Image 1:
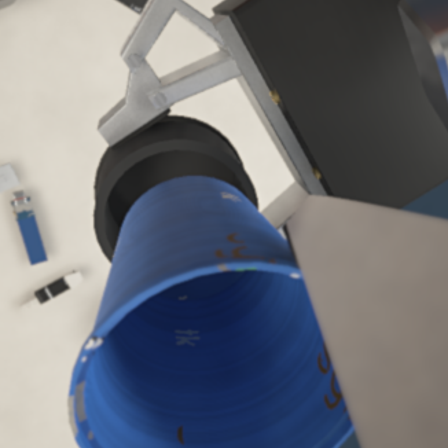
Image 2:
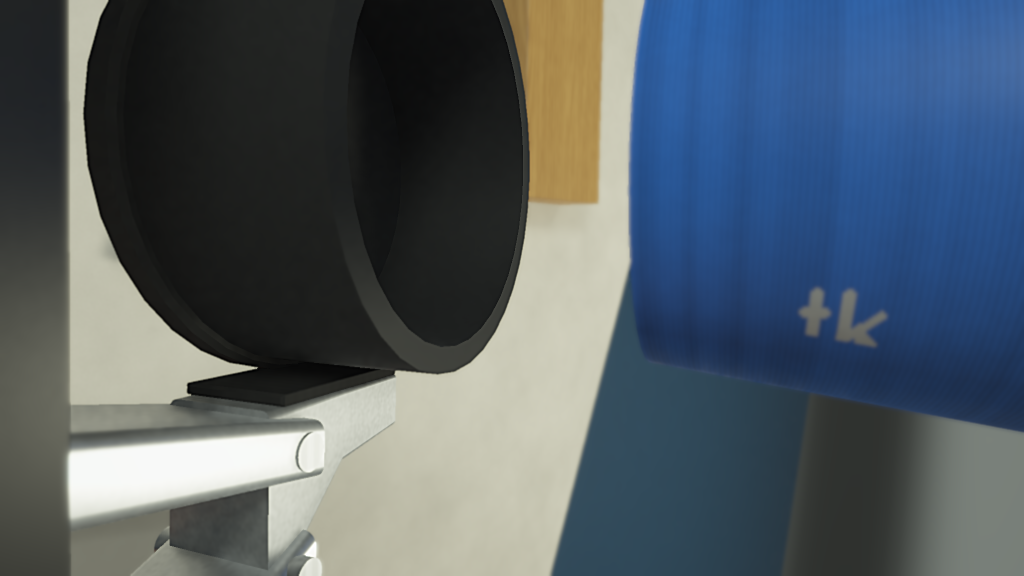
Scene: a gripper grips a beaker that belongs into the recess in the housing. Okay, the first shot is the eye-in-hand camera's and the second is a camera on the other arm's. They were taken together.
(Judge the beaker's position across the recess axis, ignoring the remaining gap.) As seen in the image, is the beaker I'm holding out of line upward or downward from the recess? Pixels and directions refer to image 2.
downward
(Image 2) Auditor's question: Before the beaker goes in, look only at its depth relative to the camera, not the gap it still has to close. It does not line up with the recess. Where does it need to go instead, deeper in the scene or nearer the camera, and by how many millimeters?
Deeper in the scene, 4.9 mm
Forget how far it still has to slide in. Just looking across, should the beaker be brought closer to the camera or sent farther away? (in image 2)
farther away
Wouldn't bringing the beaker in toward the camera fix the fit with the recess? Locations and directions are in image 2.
No
